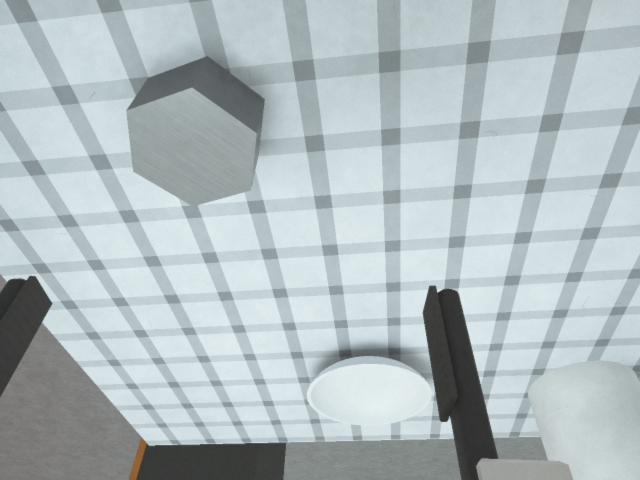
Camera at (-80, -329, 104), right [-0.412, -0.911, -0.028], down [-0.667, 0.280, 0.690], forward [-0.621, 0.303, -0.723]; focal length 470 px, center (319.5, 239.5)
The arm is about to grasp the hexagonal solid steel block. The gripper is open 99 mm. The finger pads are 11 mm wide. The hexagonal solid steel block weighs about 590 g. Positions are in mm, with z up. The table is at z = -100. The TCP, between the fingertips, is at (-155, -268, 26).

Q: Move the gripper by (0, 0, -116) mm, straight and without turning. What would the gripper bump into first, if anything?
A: The hexagonal solid steel block
